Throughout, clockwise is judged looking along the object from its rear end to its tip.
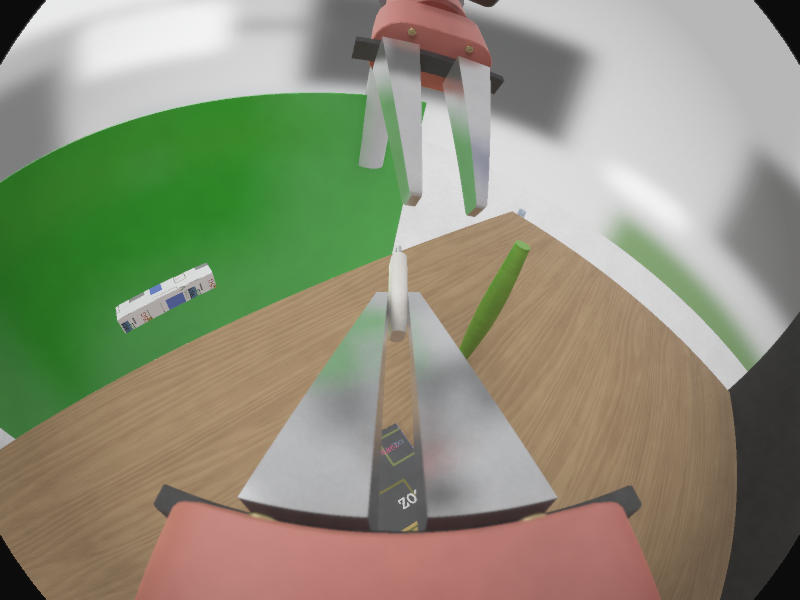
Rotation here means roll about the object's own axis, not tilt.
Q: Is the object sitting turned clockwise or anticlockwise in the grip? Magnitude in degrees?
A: 11° clockwise
